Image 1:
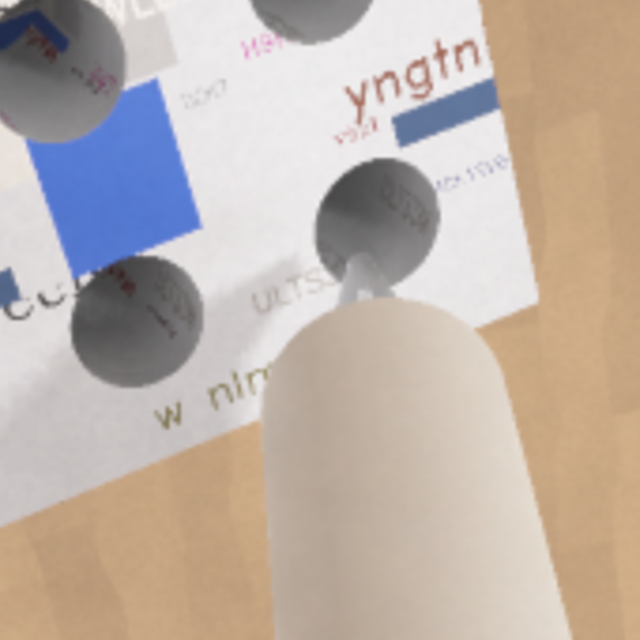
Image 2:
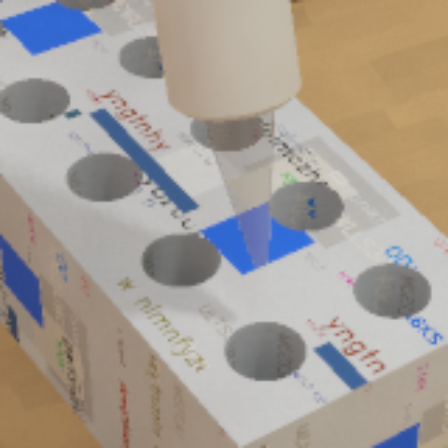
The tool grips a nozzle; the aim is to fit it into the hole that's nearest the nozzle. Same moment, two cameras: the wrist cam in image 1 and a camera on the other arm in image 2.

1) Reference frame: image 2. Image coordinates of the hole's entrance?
[265, 350]
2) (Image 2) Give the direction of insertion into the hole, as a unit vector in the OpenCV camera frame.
[-0.09, 0.72, 0.69]
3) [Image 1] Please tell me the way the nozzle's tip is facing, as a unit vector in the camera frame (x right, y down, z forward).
[-0.09, -0.59, 0.80]
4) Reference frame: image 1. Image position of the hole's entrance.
[377, 225]
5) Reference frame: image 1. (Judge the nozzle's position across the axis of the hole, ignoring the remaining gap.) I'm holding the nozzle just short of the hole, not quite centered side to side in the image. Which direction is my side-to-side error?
Leftward.
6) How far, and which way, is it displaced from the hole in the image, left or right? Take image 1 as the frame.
6 mm left
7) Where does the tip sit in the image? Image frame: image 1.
[360, 265]
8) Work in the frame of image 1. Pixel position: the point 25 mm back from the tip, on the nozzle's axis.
[382, 400]
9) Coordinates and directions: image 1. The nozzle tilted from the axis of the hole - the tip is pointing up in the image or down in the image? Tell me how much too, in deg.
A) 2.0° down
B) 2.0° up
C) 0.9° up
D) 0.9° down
B
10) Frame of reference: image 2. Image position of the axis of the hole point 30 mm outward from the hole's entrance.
[268, 198]
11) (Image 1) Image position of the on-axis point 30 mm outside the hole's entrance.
[522, 350]
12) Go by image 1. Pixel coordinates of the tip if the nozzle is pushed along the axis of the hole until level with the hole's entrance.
[310, 219]
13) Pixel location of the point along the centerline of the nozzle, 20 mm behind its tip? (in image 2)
[241, 138]
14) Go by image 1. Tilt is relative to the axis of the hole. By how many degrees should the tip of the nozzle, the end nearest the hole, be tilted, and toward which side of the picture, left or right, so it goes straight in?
18.4° to the left
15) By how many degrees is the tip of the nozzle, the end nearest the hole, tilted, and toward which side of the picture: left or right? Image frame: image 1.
18.4° to the right
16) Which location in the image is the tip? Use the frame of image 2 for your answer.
[260, 263]
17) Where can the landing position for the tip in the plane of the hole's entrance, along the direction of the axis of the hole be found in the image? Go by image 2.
[260, 319]
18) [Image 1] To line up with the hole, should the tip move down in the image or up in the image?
Down
